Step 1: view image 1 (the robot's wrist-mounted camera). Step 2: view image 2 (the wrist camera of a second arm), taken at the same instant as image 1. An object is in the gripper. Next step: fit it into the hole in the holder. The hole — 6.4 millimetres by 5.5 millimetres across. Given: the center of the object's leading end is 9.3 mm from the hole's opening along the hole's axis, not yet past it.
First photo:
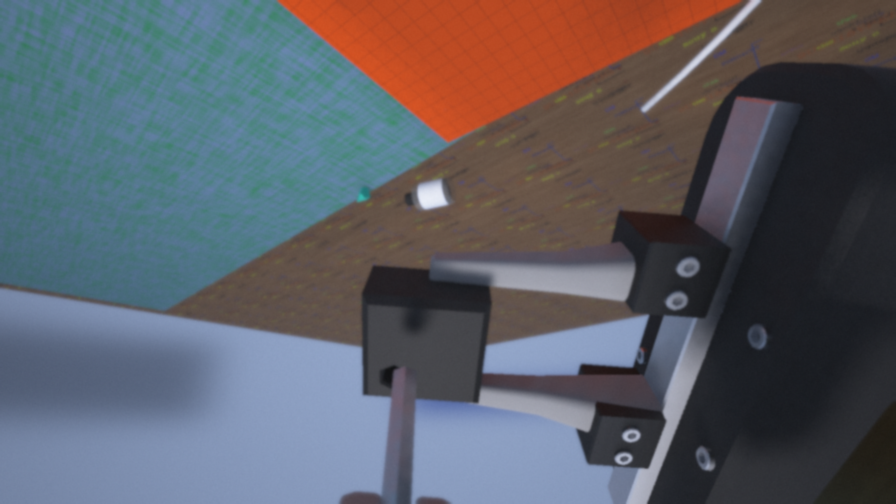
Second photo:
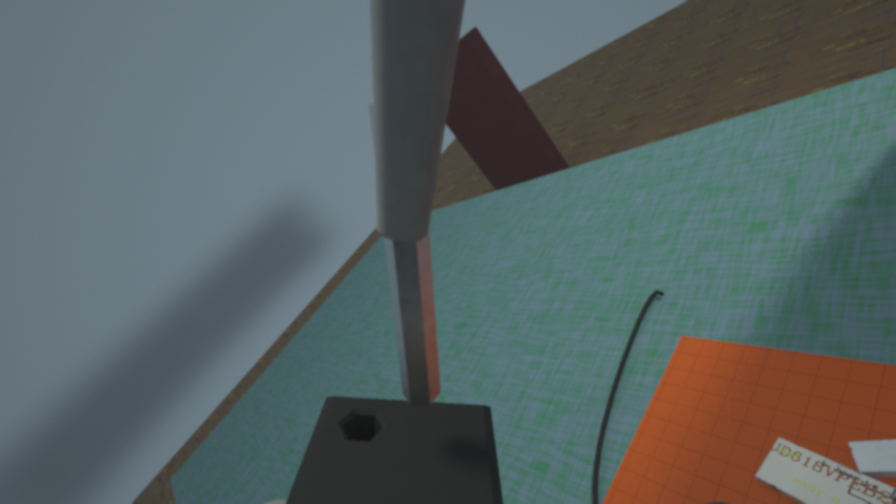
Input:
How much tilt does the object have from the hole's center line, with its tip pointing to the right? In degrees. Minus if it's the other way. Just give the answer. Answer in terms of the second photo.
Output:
+7
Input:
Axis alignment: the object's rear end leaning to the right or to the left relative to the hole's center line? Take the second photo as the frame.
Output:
Left
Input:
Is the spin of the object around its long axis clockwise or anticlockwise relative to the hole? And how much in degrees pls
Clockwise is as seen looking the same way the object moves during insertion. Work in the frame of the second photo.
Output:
Clockwise, 1°
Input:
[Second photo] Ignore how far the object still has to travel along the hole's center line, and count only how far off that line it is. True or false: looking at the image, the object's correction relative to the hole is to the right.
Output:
False
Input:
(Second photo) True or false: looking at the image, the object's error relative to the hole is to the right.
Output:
True
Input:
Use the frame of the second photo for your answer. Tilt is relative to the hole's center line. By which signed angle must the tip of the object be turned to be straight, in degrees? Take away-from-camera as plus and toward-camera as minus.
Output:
-3°
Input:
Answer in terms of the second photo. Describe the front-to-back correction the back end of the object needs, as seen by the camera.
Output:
Leaning away from the camera
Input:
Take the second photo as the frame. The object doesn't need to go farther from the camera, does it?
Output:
Yes, it does.
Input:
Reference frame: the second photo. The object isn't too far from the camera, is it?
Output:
No, it isn't.
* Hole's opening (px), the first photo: x=393, y=377
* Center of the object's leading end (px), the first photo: x=405, y=374
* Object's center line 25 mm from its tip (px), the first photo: x=396, y=493
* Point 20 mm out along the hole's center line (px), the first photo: x=380, y=446
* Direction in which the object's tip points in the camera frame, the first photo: [-0.03, -0.52, 0.85]
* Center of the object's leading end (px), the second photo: x=421, y=394
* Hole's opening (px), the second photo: x=362, y=424
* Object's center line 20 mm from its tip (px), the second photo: x=410, y=270
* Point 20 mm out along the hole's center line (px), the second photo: x=362, y=312
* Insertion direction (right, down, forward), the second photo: [-0.07, 0.93, 0.36]
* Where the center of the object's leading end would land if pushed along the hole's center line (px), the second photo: x=418, y=444
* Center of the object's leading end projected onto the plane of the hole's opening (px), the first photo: x=409, y=347
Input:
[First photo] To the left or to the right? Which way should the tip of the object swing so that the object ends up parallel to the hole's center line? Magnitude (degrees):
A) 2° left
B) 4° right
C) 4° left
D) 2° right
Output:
B
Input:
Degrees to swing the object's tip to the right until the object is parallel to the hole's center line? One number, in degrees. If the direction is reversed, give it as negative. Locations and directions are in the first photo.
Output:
+4
